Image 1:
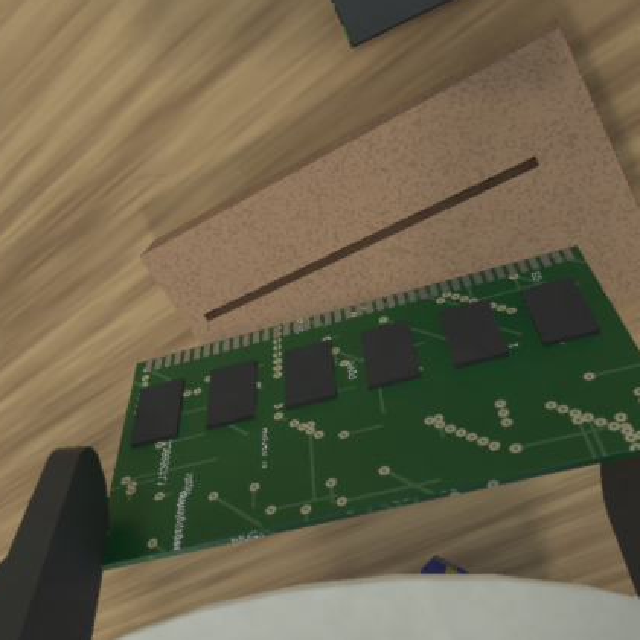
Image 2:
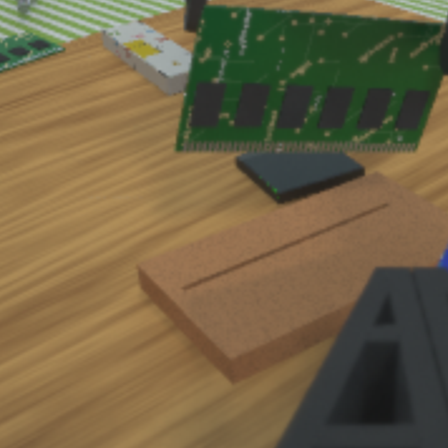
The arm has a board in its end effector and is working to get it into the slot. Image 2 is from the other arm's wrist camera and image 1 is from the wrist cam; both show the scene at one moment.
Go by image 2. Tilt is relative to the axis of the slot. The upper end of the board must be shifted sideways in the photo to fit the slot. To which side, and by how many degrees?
Left, 14°
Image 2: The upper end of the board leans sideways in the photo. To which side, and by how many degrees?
Right, 14°
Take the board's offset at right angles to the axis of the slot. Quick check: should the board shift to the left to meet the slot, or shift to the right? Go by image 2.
It should shift to the left.
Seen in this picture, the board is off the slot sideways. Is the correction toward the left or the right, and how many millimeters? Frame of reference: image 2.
Toward the left, 3.6 mm
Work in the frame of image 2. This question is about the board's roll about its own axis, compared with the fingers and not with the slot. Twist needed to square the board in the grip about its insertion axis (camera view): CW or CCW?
CW
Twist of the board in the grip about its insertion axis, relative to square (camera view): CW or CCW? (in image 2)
CCW
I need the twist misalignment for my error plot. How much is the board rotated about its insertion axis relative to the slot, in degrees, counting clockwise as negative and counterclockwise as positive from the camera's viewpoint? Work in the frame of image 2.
-15°
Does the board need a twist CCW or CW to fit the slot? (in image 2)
It needs a 15° twist CCW.
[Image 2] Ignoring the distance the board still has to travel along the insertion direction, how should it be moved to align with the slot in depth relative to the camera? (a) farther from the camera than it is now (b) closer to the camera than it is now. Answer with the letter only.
b
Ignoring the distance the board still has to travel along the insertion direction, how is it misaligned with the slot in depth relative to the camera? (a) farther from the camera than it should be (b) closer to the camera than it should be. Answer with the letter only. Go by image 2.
a
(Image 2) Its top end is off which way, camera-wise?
Toward the camera.
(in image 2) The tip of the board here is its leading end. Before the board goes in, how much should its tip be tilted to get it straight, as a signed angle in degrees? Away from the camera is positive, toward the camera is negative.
-5°
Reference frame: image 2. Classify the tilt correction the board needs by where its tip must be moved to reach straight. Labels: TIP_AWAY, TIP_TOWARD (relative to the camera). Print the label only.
TIP_TOWARD
